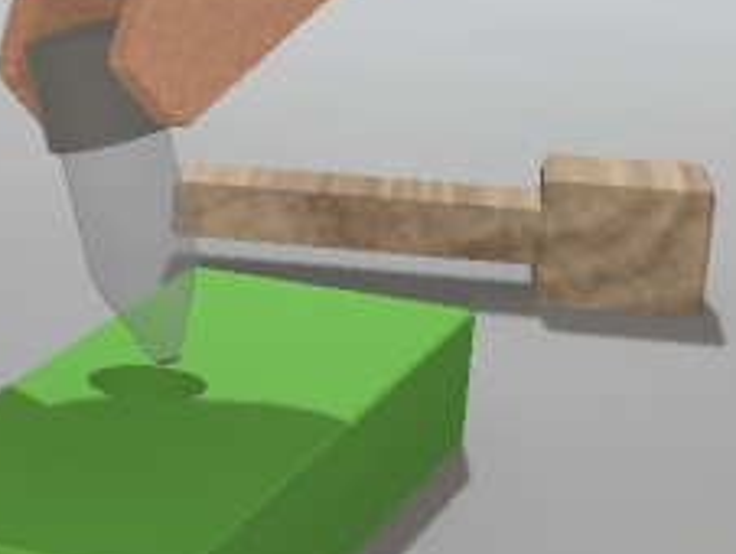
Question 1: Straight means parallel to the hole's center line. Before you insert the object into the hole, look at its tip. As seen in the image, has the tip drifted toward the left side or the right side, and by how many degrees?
The right side, 17 degrees
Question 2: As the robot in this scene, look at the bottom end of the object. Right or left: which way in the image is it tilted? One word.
right
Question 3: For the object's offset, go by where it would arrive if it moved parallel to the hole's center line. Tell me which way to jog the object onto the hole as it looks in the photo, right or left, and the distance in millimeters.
Left, 2 millimeters
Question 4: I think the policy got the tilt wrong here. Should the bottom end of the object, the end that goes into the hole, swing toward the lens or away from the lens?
away
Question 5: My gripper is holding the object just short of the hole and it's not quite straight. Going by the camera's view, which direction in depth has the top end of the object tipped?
Away from the camera
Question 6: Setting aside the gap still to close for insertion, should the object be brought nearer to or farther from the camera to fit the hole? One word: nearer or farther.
farther
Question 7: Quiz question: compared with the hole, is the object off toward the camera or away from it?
Toward it
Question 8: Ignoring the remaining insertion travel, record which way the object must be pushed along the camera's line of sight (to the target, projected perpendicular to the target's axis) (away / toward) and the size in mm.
Away, 17 mm
